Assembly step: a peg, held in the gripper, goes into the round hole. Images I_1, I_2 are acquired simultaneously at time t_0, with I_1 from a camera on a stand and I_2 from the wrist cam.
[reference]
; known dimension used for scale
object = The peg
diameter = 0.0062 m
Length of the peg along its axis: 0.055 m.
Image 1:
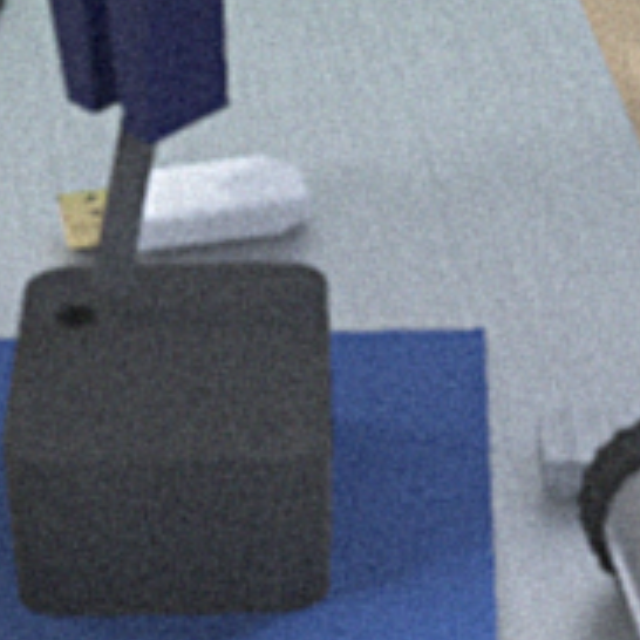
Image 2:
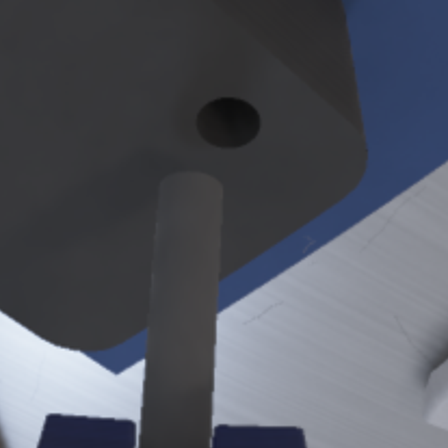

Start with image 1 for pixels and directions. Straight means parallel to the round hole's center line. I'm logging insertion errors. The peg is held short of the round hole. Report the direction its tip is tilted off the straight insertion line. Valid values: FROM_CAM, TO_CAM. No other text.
TO_CAM
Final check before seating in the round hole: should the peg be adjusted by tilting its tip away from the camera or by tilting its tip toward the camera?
It should be adjusted by tilting its tip 11° away from the camera.
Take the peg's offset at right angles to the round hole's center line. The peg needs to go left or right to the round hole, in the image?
Left
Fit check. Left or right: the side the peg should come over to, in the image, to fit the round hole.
Left
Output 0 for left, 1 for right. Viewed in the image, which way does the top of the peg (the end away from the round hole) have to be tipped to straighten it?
0
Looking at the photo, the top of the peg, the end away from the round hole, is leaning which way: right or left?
right
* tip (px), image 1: (109, 286)
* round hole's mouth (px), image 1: (75, 316)
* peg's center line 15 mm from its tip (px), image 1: (127, 193)
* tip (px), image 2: (191, 188)
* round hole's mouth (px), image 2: (228, 123)
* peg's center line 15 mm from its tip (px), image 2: (182, 326)
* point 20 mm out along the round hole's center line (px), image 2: (226, 265)
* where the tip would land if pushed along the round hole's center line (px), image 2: (192, 157)
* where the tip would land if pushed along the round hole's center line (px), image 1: (111, 313)
